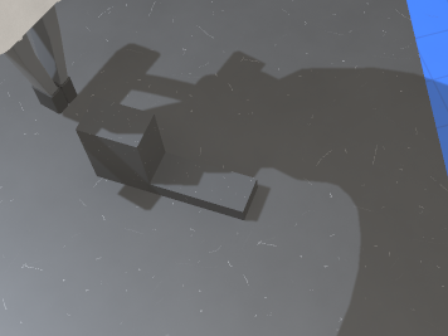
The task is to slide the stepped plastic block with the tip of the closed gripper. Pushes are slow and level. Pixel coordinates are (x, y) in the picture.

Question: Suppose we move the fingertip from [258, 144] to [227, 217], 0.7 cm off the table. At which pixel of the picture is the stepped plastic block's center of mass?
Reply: [144, 156]

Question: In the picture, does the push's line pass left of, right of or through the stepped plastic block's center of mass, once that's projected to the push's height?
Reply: Right of it

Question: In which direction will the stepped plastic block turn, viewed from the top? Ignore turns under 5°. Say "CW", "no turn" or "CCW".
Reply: CW
